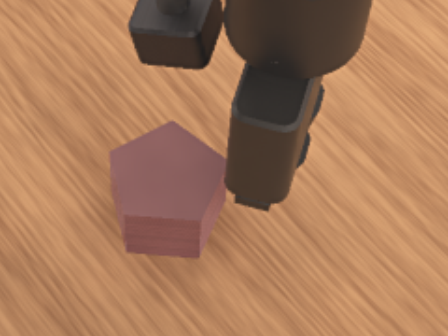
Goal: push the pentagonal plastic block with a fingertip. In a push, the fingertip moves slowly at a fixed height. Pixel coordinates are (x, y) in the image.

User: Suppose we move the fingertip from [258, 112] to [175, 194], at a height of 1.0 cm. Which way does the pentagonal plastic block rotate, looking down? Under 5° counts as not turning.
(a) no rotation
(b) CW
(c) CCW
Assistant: a
